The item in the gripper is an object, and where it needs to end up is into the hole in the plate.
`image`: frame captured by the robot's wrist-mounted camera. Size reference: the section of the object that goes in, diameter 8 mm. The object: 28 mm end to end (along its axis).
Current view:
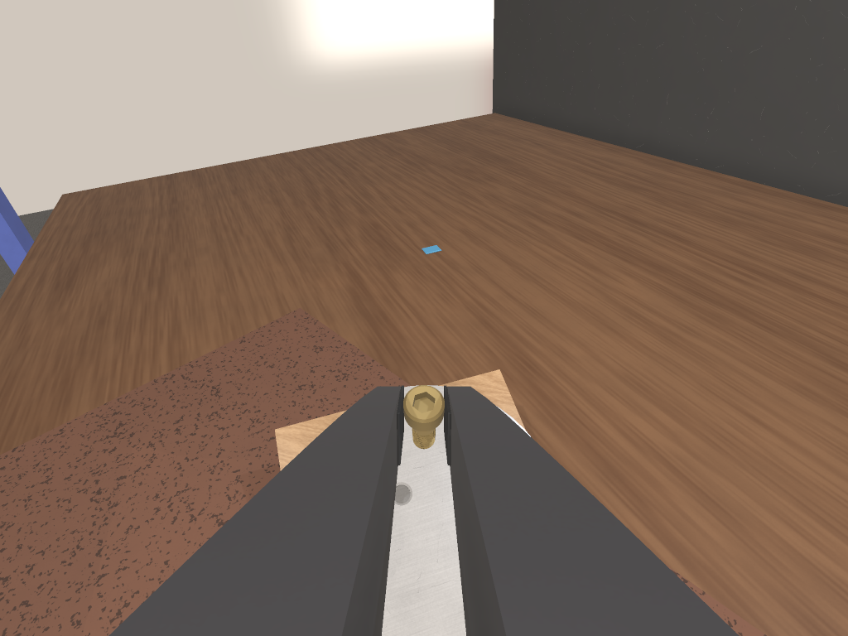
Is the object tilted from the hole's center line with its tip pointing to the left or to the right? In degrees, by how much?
right, 3.1°

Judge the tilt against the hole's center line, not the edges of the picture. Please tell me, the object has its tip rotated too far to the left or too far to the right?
Too far to the right.

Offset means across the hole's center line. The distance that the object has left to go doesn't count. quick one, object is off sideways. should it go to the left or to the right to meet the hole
to the left

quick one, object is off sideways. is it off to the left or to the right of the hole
to the right

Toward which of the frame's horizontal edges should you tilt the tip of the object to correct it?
Toward the top edge

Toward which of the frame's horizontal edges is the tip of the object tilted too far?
Toward the bottom edge

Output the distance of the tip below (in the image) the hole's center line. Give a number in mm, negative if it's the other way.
-2.6

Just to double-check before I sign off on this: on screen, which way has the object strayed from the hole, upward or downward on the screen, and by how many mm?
Upward, 2.6 mm

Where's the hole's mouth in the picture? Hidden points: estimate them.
[401, 493]

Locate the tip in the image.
[424, 438]

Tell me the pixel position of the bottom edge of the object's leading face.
[424, 449]

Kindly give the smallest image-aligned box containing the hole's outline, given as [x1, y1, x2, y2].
[392, 484, 410, 503]

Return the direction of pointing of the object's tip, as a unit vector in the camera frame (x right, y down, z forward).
[0.00, 0.60, 0.80]

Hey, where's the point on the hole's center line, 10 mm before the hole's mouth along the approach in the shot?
[401, 489]

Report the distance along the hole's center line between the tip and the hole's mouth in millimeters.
Unclear from nearly end-on: roughly 82 to 108 mm. A side view would settle it.

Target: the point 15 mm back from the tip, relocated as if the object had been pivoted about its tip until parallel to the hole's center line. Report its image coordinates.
[426, 424]

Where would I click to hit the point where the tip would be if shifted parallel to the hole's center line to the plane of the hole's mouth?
[414, 488]
